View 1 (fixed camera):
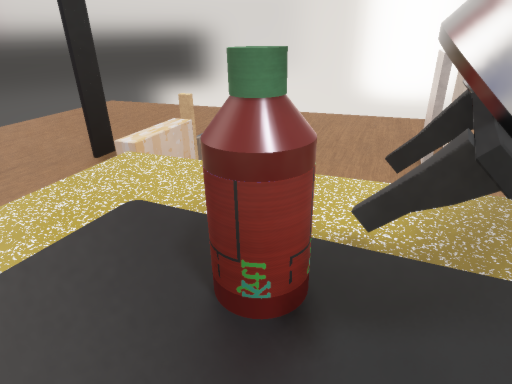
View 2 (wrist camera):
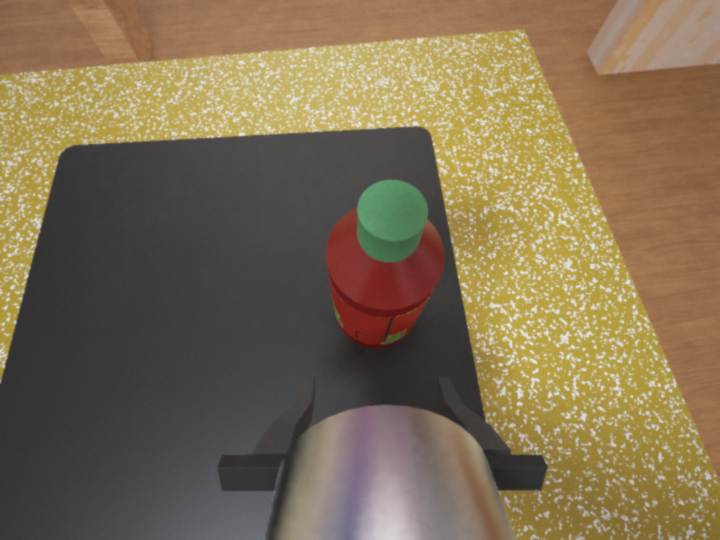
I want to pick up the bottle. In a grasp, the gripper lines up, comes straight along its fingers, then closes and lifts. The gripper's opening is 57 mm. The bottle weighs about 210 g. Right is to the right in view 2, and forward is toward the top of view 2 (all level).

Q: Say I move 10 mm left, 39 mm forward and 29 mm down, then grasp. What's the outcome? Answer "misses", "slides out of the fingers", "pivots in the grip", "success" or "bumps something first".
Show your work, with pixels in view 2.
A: Open fingertips: (304, 321) and (404, 321)
Their height above the table: 52 mm
Way in: a finger hits the bottle at (406, 321).
Answer: bumps something first

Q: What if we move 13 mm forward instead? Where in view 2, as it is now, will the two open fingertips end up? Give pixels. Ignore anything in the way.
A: (316, 358) and (434, 358)

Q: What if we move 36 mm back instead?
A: (311, 472) and (443, 472)

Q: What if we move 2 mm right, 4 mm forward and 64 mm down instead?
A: (328, 389) and (419, 389)

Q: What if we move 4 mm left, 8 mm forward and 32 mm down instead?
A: (313, 376) and (416, 376)
